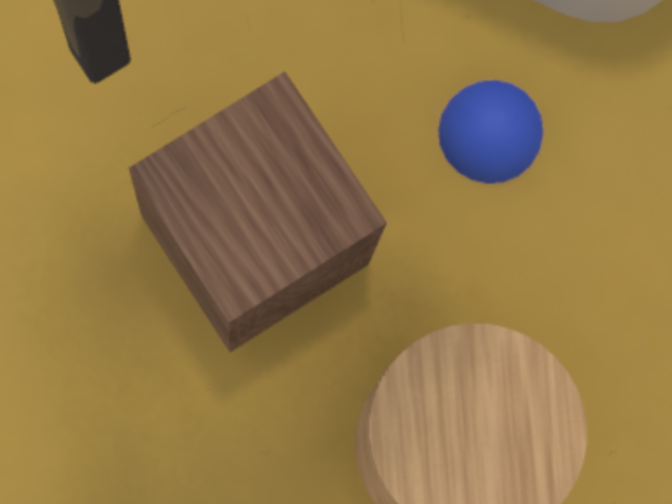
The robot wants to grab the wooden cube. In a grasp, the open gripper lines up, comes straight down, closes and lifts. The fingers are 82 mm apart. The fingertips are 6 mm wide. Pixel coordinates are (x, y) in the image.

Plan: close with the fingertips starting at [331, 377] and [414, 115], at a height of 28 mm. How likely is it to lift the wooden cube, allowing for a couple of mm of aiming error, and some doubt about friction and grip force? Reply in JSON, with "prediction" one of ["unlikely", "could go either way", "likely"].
{"prediction": "unlikely"}
